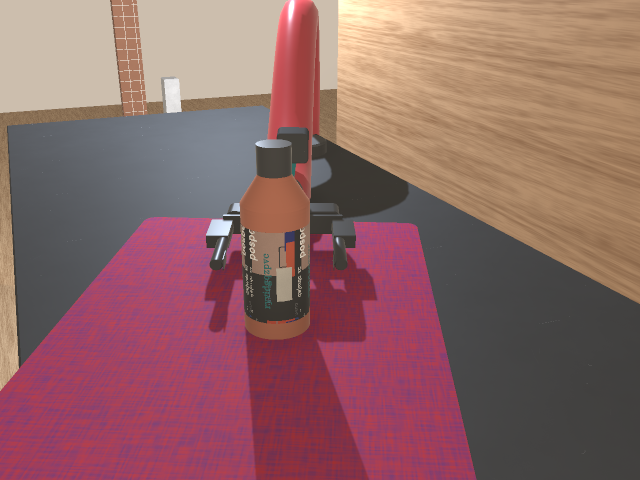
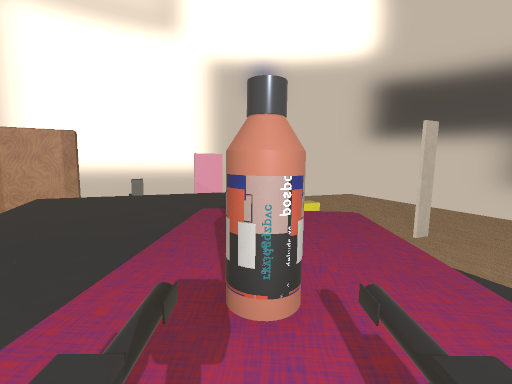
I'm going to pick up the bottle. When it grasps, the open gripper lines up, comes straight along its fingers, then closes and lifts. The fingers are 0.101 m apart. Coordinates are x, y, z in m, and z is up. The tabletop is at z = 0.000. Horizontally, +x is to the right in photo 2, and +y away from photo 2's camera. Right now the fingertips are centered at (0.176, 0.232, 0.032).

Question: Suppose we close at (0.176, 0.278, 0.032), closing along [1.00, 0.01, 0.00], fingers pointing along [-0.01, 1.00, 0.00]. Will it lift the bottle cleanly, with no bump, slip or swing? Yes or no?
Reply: Yes
